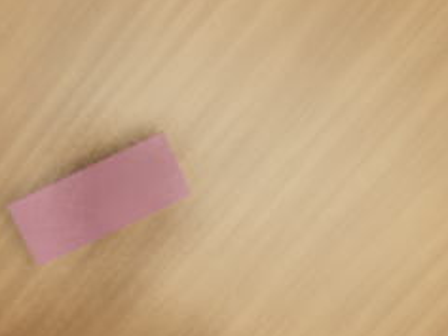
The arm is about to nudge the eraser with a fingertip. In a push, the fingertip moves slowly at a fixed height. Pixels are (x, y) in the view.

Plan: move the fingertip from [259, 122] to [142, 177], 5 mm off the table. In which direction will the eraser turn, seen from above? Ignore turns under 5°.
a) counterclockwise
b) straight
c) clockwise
b
